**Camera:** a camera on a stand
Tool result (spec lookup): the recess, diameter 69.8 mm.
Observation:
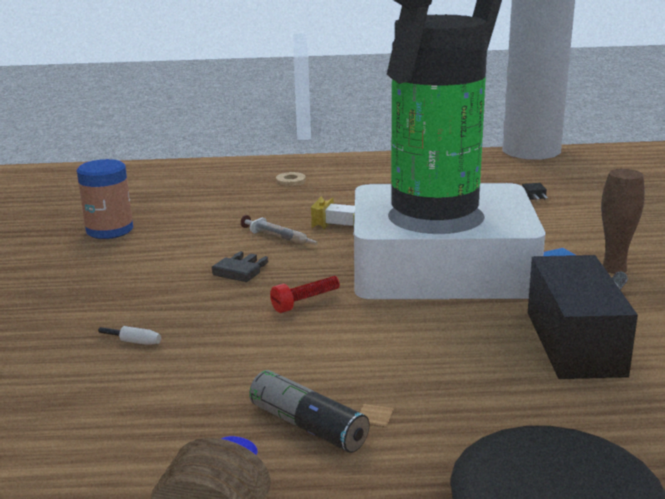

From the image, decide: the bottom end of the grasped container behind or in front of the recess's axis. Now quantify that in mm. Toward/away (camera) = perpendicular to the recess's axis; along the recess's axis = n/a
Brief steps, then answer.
Bottom at (434, 205), recess at (436, 215)
Gap along the axis ≈ 7.4 mm
Pushed straight in, it lands at (434, 214)
Its miss has a component of 0.8 px away from the viewer
Scale that way ≈ 0.5 px/mm
Offset = 0.8 / 0.5 = 1.6 mm
Answer: Behind, 1.6 mm
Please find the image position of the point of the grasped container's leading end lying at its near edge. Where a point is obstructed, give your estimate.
(434, 220)
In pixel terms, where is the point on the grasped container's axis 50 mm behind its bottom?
(436, 138)
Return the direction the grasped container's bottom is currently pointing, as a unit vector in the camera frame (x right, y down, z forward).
[0.02, 0.91, 0.41]
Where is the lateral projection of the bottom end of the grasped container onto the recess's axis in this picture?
(436, 205)
